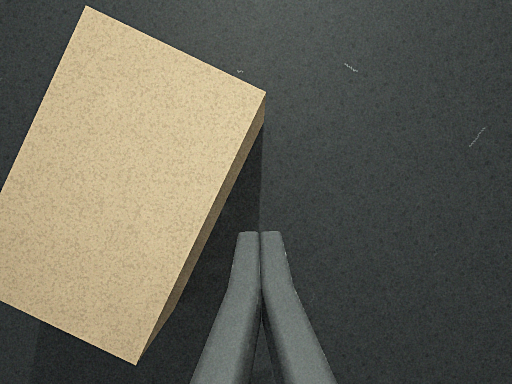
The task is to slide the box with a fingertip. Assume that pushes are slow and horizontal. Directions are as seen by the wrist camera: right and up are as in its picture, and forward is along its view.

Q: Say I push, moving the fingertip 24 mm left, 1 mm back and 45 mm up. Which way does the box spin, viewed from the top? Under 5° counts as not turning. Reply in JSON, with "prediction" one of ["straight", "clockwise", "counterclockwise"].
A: {"prediction": "counterclockwise"}

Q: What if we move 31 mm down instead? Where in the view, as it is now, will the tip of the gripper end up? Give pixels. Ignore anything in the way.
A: [260, 321]

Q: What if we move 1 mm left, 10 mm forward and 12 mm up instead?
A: [258, 221]

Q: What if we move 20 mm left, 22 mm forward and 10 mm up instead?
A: [221, 222]

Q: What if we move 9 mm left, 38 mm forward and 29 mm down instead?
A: [242, 286]
